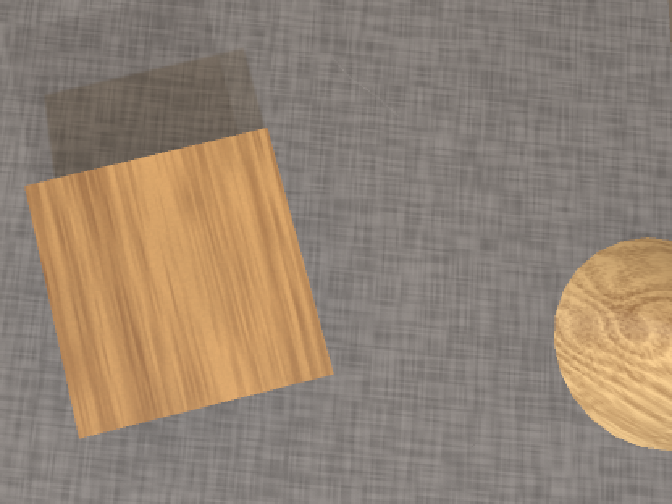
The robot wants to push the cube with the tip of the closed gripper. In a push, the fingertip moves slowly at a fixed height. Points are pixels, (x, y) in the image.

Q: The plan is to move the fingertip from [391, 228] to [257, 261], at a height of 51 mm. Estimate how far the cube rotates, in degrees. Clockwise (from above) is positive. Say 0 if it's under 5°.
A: 0
